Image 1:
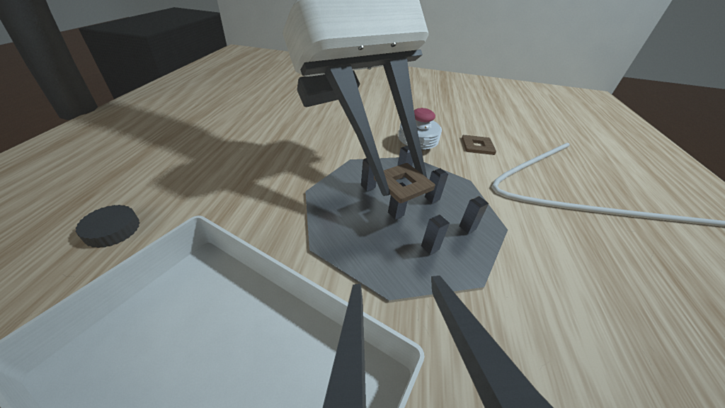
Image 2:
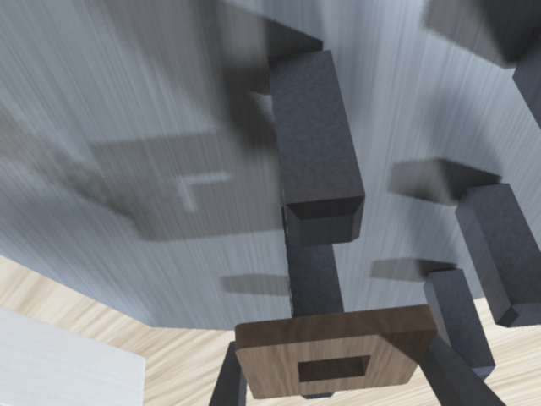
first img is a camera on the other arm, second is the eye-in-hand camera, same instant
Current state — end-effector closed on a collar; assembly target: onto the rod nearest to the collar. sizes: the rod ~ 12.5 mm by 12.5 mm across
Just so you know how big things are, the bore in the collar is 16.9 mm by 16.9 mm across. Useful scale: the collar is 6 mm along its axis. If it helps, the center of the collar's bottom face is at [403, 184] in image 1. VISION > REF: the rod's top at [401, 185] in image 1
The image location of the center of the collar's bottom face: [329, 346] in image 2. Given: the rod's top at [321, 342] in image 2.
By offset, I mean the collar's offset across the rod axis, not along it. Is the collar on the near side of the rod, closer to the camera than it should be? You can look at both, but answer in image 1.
No
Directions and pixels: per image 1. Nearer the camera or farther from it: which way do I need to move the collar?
Nearer the camera.
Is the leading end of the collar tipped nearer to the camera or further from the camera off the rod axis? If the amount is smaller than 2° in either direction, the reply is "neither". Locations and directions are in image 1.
neither
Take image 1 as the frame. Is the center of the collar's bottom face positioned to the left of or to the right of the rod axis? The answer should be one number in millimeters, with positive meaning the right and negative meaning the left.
1.3
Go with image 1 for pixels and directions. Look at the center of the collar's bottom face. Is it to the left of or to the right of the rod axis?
Right
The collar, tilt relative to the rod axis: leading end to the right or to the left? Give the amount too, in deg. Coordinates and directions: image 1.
0°
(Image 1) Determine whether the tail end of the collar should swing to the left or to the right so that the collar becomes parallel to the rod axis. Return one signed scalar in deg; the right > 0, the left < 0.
0
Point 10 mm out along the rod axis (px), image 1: [403, 177]
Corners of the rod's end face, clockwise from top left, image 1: [395, 184], [402, 182], [407, 186], [401, 189]
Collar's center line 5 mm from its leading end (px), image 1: [404, 179]
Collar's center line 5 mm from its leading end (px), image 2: [332, 366]
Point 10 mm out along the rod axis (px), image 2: [327, 382]
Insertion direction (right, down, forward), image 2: [-0.08, -0.81, 0.58]
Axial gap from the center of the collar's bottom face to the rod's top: 1.4 mm
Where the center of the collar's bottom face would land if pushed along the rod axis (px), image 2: [328, 341]
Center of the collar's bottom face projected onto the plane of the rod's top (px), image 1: [403, 185]
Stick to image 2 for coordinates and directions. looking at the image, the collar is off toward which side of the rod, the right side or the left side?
the right side
